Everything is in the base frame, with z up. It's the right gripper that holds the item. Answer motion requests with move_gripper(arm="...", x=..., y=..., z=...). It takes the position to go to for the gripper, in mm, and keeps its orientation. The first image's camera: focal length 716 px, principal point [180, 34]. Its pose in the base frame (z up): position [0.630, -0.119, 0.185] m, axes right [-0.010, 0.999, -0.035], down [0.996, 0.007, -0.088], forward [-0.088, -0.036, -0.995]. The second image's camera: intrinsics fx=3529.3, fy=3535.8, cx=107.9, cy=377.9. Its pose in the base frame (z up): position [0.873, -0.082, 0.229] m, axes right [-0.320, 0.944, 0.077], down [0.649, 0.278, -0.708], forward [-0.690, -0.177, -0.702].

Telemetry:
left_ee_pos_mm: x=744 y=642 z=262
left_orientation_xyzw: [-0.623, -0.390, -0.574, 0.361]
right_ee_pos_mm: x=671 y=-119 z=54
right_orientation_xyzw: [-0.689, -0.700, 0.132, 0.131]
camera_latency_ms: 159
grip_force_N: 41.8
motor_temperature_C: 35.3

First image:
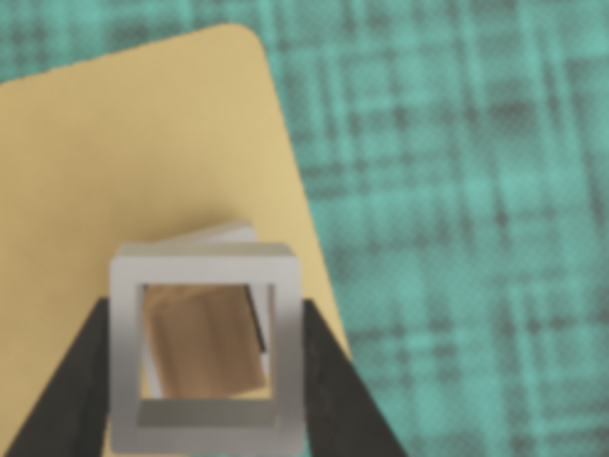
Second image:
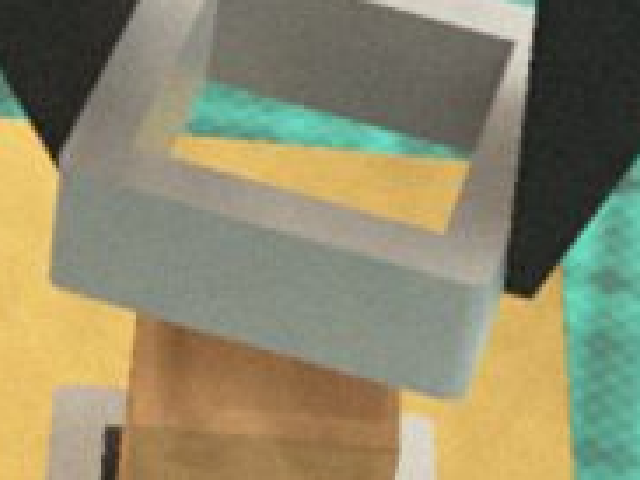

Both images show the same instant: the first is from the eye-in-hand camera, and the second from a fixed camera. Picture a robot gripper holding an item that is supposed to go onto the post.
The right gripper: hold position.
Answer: move_gripper(arm="right", x=671, y=-119, z=54)

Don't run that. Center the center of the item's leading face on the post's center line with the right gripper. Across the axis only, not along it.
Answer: move_gripper(arm="right", x=677, y=-119, z=54)
